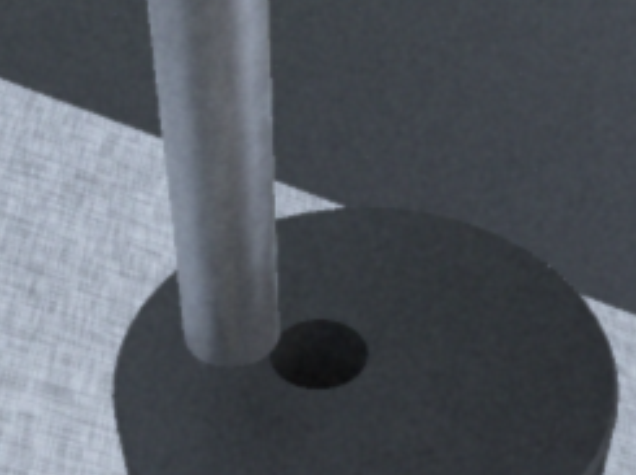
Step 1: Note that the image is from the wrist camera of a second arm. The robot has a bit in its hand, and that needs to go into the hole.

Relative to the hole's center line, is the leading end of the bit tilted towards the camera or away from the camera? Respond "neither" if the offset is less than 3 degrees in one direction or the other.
neither
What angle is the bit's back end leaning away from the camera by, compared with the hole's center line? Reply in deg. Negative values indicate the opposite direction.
1
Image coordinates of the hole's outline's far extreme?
(315, 319)
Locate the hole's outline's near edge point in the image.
(322, 389)
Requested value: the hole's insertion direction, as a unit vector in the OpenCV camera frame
[0.01, 0.62, 0.78]
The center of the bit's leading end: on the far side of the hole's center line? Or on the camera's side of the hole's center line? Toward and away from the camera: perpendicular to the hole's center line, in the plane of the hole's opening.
camera's side
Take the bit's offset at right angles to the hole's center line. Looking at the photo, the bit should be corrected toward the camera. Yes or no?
No
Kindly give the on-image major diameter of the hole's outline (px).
98
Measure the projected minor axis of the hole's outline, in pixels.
70
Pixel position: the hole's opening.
(318, 353)
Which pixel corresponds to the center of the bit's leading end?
(232, 340)
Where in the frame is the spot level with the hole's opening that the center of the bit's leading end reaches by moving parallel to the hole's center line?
(236, 375)
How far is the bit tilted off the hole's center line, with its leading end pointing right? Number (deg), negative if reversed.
-1
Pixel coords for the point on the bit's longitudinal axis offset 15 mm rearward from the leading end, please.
(219, 163)
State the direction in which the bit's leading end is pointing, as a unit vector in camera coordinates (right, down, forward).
[-0.01, 0.64, 0.77]
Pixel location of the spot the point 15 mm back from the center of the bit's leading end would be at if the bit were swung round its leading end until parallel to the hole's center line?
(213, 167)
